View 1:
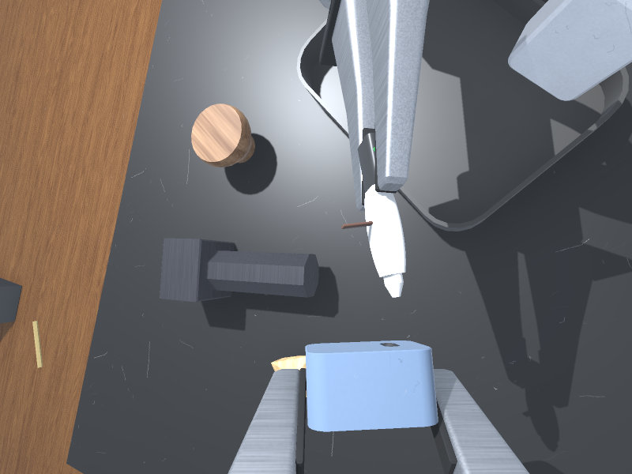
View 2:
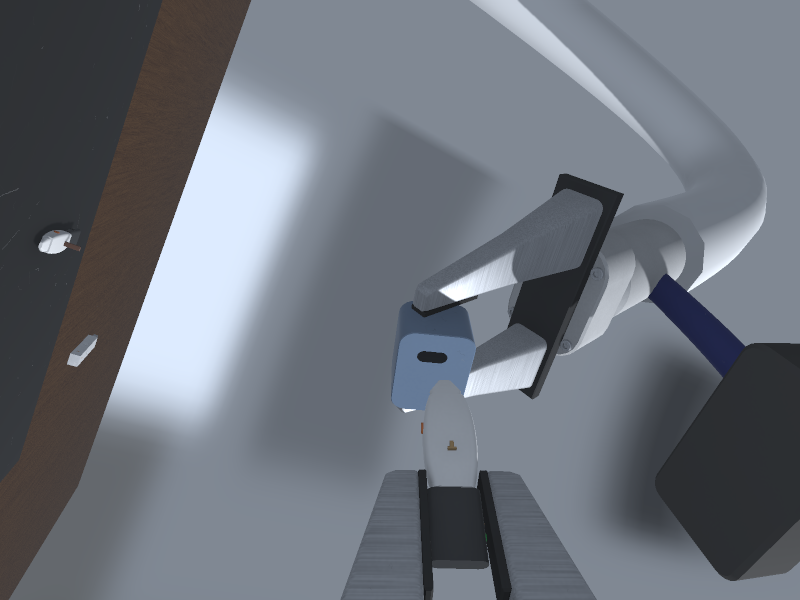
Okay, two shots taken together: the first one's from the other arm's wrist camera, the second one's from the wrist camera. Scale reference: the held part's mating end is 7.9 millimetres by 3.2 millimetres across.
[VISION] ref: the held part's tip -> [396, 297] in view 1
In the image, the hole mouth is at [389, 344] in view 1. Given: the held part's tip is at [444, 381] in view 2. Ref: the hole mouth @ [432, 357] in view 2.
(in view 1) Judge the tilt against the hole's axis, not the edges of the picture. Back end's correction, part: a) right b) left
a
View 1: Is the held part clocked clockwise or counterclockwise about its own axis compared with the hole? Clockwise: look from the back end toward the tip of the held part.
counterclockwise
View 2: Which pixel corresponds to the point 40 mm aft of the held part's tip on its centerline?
[457, 546]
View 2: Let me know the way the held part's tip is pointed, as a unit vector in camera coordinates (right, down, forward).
[0.02, -0.63, 0.77]
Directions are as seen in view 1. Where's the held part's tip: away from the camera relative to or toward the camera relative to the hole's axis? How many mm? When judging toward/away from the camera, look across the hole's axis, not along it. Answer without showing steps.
toward, 1.6 mm
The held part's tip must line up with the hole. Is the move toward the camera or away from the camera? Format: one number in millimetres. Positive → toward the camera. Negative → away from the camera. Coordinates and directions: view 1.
-1.6
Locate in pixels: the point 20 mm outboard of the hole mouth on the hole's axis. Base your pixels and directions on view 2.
[436, 410]
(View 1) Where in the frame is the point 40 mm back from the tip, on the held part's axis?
[369, 152]
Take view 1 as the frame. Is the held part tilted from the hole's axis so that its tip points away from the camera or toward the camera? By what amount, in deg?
away, 2 degrees
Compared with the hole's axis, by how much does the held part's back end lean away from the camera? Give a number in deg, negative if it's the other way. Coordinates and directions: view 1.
-2
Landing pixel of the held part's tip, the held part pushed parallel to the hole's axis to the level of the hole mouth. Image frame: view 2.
[441, 352]
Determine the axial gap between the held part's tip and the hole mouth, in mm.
12.0 mm
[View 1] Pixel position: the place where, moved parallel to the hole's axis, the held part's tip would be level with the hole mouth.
[400, 345]
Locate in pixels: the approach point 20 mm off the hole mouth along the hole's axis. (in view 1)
[383, 267]
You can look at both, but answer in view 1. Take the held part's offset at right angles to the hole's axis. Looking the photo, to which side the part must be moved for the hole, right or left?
Left
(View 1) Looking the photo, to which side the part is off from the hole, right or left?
Right
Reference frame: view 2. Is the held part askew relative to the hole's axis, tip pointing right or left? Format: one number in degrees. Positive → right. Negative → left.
+1
